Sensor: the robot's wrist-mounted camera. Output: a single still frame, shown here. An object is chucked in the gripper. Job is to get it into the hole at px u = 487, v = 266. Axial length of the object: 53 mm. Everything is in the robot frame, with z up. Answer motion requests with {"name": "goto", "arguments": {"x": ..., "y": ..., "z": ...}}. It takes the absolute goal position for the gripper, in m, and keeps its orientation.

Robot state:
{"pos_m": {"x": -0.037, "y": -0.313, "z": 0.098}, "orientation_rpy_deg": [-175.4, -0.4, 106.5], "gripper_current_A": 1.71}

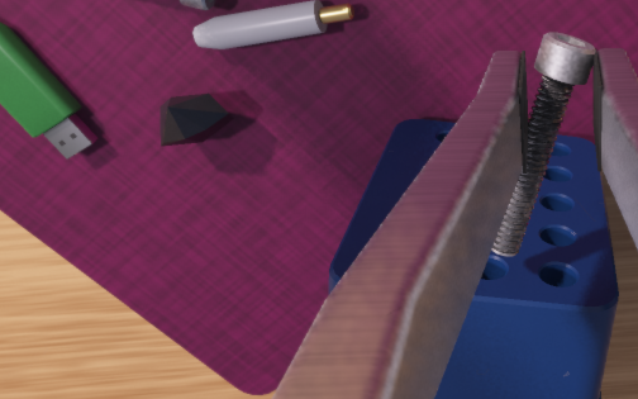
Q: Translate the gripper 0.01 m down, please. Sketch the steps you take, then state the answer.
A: Now at {"x": -0.037, "y": -0.313, "z": 0.098}
Move by {"x": 0.000, "y": 0.000, "z": -0.010}
x: -0.037 + 0.000 = -0.037
y: -0.313 + 0.000 = -0.313
z: 0.098 - 0.010 = 0.088
Final answer: {"name": "goto", "arguments": {"x": -0.037, "y": -0.313, "z": 0.088}}
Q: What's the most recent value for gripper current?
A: 1.71 A
